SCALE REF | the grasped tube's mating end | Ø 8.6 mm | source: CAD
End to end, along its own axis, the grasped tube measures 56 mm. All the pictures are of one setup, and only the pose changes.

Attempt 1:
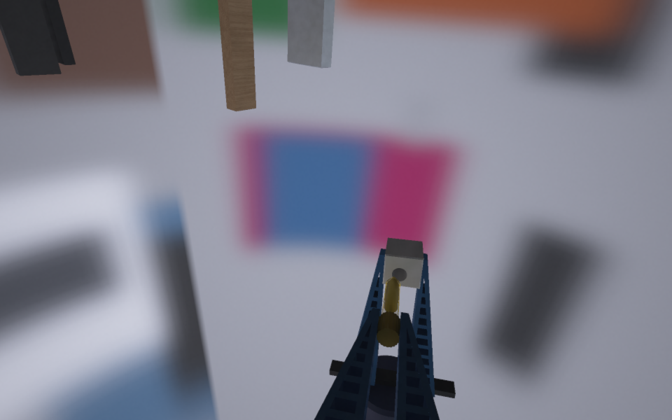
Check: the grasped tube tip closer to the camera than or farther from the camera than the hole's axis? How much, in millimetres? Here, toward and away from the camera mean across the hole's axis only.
farther, 2.0 mm
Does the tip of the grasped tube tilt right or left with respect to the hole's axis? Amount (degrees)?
0°

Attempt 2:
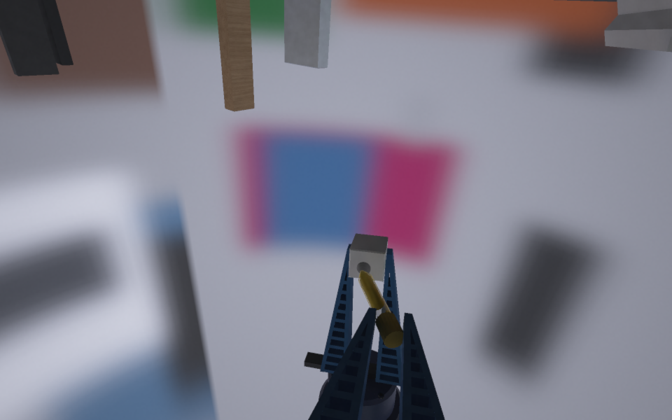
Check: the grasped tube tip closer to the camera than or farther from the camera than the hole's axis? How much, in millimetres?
closer, 3.7 mm
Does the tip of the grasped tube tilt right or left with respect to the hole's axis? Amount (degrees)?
left, 25°

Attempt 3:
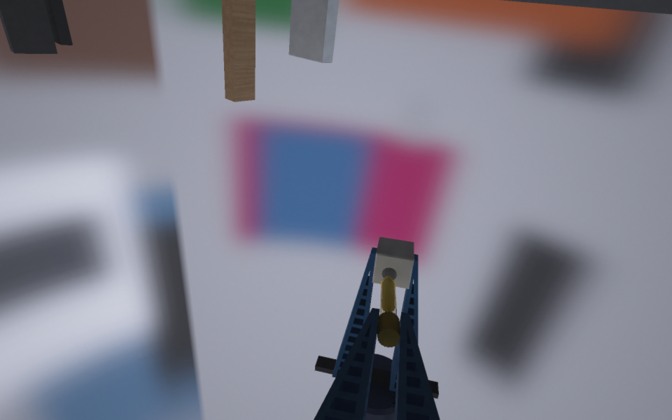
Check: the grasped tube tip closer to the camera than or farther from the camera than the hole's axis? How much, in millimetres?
farther, 1.6 mm
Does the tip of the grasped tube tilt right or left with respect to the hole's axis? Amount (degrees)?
left, 4°

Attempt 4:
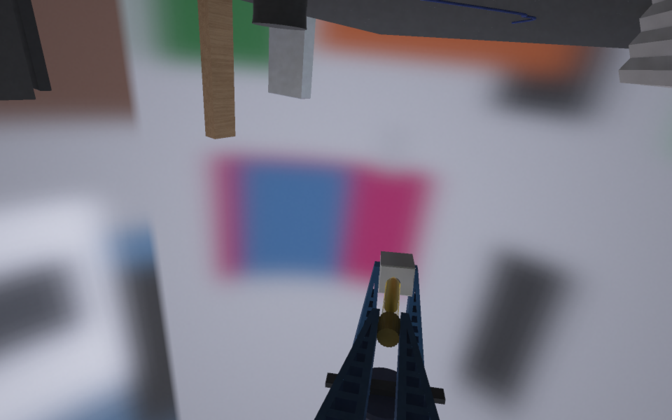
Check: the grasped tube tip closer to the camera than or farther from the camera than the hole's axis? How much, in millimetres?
closer, 12.7 mm
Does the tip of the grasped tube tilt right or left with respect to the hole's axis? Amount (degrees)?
right, 4°

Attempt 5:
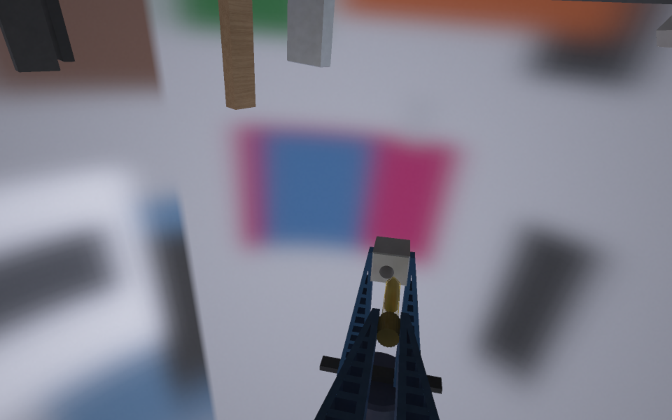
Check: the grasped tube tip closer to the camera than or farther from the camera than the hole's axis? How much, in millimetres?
farther, 0.4 mm
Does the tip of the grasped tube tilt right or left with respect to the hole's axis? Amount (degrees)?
0°

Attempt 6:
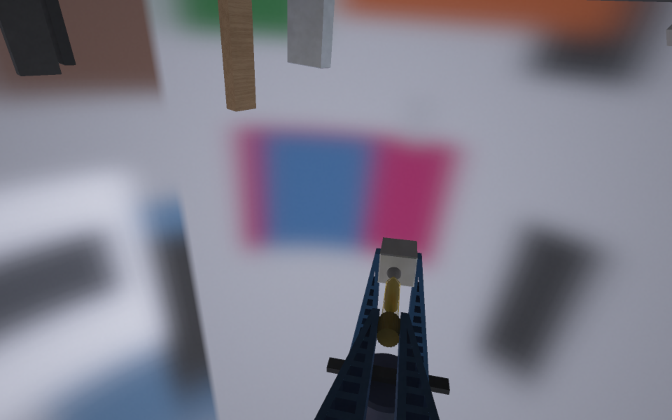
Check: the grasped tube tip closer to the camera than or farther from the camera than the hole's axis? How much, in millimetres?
0.0 mm
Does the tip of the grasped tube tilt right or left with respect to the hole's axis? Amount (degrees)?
0°

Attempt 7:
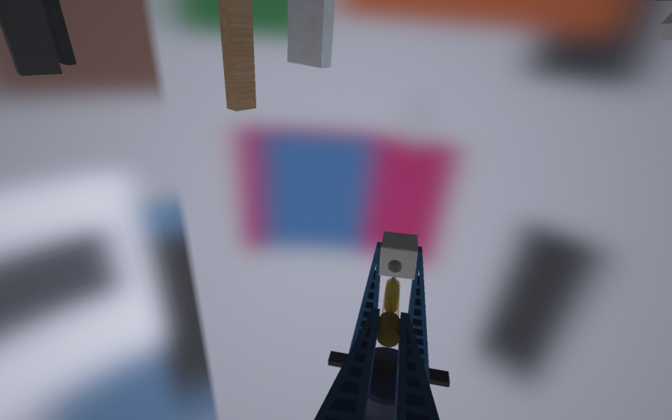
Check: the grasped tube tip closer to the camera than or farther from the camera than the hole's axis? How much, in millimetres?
farther, 2.7 mm
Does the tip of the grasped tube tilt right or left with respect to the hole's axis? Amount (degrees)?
0°

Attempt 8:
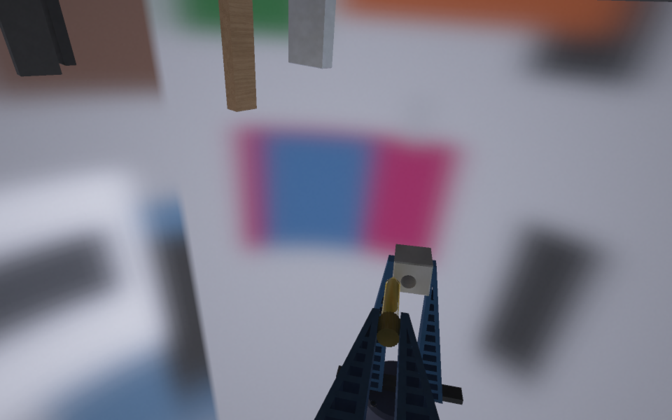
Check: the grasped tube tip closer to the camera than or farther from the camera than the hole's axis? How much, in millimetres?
closer, 1.6 mm
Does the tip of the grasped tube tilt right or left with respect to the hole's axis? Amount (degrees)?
0°
